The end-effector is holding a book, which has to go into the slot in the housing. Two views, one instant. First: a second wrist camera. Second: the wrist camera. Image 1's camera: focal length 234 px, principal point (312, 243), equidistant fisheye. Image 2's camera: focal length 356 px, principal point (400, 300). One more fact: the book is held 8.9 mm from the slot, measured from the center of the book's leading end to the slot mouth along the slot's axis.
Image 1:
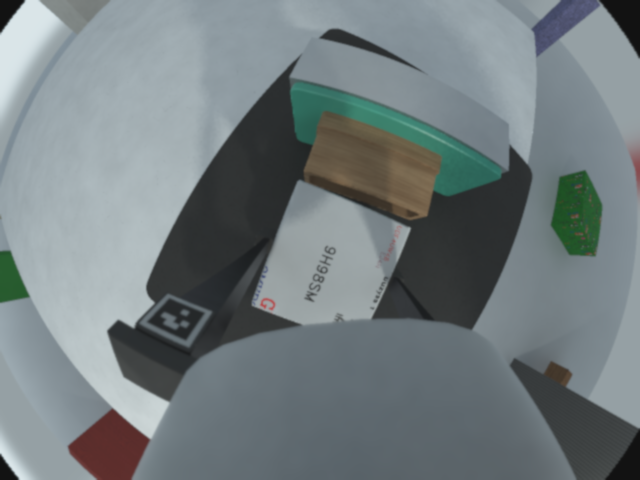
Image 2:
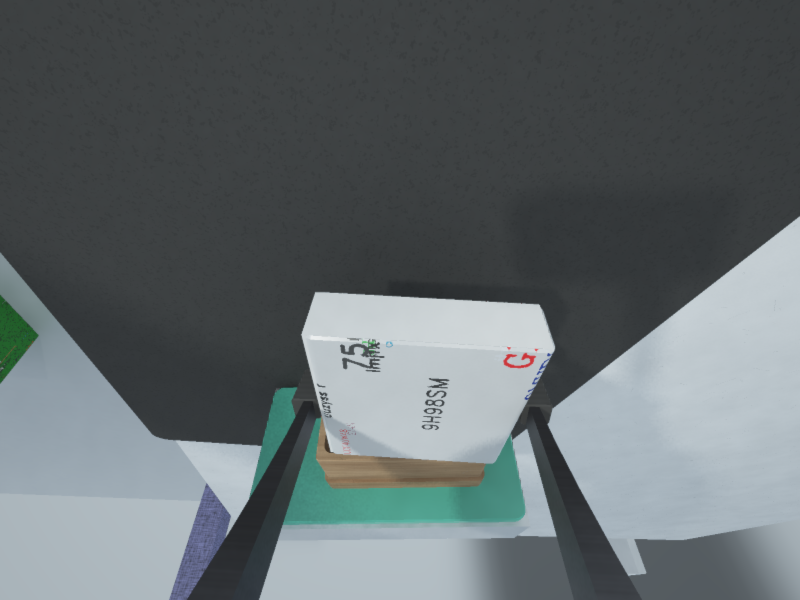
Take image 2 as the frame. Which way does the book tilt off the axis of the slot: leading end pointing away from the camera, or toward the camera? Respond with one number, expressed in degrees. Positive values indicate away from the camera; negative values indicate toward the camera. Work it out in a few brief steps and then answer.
Leading end at (413, 437)
50 mm back along its center line: (421, 380)
If it were straight, that would be at (413, 390)
The difference has a component of 10.6 px away from the camera
At about 2.35 px/mm, that's 10.6 / 2.35 = 4.5 mm
Its rear end leans asin(4.5 / 50) = 5° that way, so its leading end points toward the camera
Answer: -5
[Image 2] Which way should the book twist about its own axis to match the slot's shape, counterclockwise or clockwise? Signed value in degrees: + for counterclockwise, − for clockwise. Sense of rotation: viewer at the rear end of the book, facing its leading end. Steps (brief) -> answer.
Across its leading end, its midline runs from (335, 432) to (492, 442)
Matched to the slot, that would run from (334, 436) to (492, 438)
So it's rolled about 3° clockwise
Answer: 3
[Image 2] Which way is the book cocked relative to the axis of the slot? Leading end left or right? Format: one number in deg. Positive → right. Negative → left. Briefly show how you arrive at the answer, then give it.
Leading end at (413, 437)
50 mm back along its center line: (421, 380)
If it were straight, that would be at (413, 390)
The difference has a component of 8.4 px right
At about 2.57 px/mm, that's 8.4 / 2.57 = 3.3 mm
Its rear end leans asin(3.3 / 50) = 4° that way, so its leading end points left
Answer: -4
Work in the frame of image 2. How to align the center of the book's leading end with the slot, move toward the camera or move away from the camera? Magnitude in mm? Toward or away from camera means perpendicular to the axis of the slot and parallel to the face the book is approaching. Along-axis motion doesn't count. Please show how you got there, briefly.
Image 2: leading end at (413, 437), slot at (402, 429)
Image 1: leading end at (354, 204), slot at (363, 197)
Let g be the gap along the axis, d the offset away from image 2's camera, and s the offset to the right in image 2
s ≈ 5.7 mm
In image 2 it looks -4.3 mm out along the axis: 0.36 g + 0.93 d - 0.04 s = -4.3
In image 1 it looks 6.5 mm out along the axis: 0.97 g + 0.25 d - 0.03 s = 6.5
Solving: g = 8.9 mm, d = -7.8 mm
Answer: away, 7.8 mm
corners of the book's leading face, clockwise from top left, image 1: (298, 179), (410, 227), (398, 226), (299, 184)
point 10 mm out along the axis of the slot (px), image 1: (359, 210)
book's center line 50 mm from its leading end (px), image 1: (325, 274)
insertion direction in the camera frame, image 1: [0.31, -0.95, 0.00]
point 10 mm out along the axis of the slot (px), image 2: (401, 421)
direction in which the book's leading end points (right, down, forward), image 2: [-0.03, 0.72, 0.69]
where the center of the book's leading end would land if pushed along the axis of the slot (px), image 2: (414, 443)
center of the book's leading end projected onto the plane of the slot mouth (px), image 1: (358, 192)
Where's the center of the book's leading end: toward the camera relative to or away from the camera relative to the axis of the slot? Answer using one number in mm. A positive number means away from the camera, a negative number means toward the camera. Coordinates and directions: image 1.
-8.4
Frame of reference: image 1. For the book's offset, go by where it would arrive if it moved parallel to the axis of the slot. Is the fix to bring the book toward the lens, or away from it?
Away from the lens, 8.4 mm.
